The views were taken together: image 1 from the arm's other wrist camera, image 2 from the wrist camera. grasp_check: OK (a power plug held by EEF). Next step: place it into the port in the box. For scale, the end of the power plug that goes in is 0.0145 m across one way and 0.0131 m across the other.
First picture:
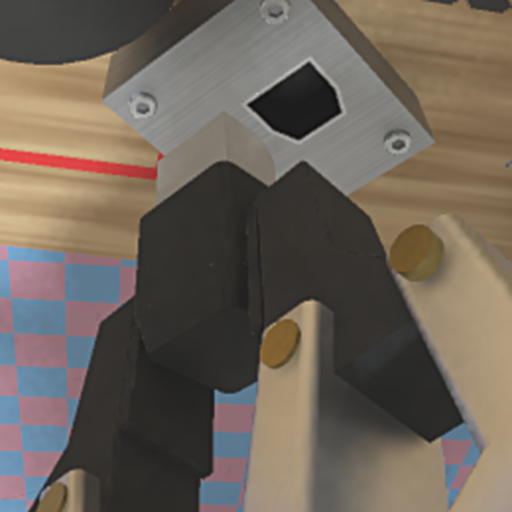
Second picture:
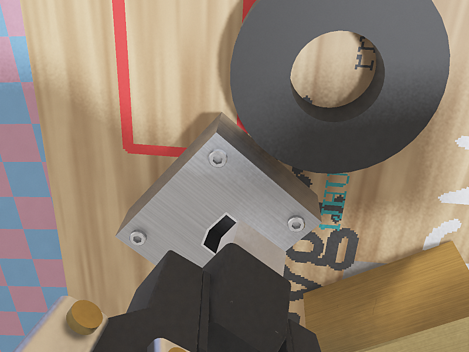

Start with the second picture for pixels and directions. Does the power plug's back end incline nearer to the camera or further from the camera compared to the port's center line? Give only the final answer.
further

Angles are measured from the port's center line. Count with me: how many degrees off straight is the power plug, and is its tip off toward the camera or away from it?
3 degrees, toward the camera.

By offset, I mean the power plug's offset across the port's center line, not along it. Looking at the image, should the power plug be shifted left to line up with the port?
Yes

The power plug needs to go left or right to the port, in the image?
Left

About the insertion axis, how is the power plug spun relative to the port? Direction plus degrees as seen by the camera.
CCW 5°

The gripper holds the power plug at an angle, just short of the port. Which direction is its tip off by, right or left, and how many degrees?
Right, 6 degrees

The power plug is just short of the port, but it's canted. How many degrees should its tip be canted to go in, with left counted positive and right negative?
+6°

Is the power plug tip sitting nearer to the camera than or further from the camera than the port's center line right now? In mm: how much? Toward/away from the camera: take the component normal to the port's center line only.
nearer, 16.7 mm
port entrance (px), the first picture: (299, 105)
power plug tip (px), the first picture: (220, 156)
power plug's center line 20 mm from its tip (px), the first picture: (226, 264)
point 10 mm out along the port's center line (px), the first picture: (304, 138)
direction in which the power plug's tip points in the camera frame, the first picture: [-0.05, -0.62, 0.78]
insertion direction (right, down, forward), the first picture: [-0.03, -0.53, 0.85]
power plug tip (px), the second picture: (247, 250)
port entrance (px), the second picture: (229, 241)
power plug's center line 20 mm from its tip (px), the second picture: (233, 309)
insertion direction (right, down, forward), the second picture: [0.08, -0.48, 0.87]
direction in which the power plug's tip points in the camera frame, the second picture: [0.18, -0.50, 0.84]
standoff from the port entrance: 25.4 mm
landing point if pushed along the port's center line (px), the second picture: (251, 198)
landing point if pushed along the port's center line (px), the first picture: (219, 67)

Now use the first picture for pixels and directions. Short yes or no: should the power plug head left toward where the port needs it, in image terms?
No

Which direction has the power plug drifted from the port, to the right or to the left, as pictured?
It has drifted to the left.
